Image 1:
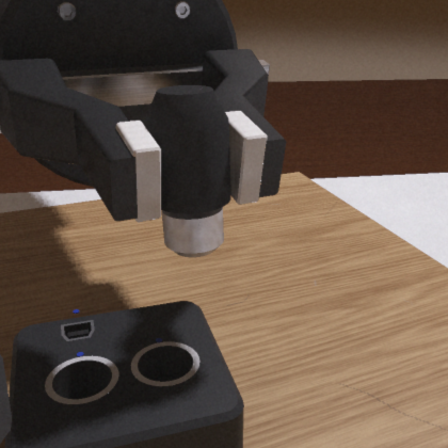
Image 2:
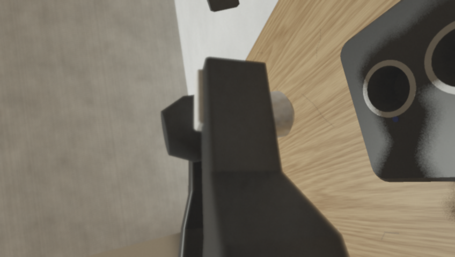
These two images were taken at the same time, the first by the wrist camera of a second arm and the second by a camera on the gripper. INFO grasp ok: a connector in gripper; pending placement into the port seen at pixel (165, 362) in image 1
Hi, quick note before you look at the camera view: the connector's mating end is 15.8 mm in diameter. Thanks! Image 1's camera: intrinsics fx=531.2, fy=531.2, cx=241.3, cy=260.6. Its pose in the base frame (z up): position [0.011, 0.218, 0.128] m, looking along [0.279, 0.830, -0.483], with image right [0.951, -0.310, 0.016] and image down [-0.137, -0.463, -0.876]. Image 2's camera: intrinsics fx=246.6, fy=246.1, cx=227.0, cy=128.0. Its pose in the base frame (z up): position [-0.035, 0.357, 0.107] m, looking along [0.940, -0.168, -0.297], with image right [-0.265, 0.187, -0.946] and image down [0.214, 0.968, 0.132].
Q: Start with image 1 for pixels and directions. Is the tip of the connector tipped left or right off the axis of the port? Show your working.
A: Tip at (194, 248)
30 mm back along its center line: (187, 136)
If it were straight, that would be at (191, 137)
The difference has a component of 3.6 px left
At about 4.15 px/mm, that's 3.6 / 4.15 = 0.9 mm
Its tail end leans asin(0.9 / 30) = 2° that way, so its tip points right
=> right
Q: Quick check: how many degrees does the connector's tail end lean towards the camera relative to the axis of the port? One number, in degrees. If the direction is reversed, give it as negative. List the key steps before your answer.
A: If it were straight, the connector would be seen about 63° from end-on
It's seen about 64° from end-on
Its tail end leans 64 - 63 = 1° away from the camera, so its tip points towards the camera
=> -1
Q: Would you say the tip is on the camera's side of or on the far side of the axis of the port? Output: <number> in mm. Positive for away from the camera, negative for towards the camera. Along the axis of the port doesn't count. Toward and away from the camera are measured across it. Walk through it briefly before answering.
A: Image 1: tip at (194, 248), port at (165, 362)
Image 2: tip at (285, 113), port at (386, 89)
Let g be the gap along the axis, d the offset away from image 1's camera, and s the offset to the right in image 1
s ≈ 9.7 mm
In image 1 it looks 29.4 mm out along the axis: 0.77 g + 0.63 d - 0.02 s = 29.4
In image 2 it looks 4.3 mm across the axis (down is positive): 1.0 d + 0.08 s = 4.3
Solving: g = 35.6 mm, d = 3.5 mm
=> 3.5
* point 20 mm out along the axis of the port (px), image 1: (161, 305)
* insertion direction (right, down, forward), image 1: [-0.02, 0.88, 0.48]
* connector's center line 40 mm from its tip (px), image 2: (168, 132)
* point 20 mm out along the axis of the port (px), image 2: (340, 94)
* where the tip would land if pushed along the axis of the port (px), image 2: (365, 102)
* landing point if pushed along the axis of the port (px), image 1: (198, 353)
